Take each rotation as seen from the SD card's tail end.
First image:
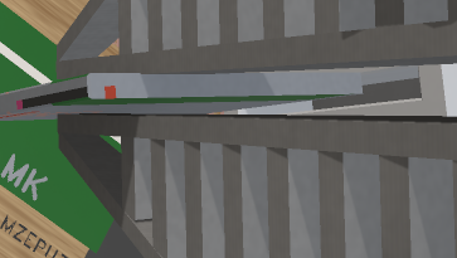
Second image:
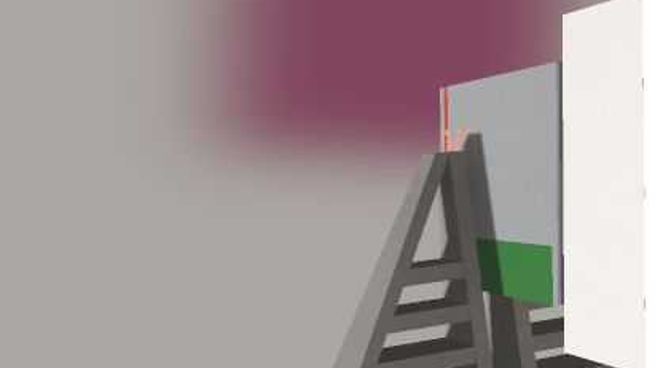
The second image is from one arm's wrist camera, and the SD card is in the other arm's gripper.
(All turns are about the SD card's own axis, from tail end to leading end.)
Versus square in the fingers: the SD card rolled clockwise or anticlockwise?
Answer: Anticlockwise
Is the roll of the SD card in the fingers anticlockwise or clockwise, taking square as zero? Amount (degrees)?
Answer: Anticlockwise, 5 deg
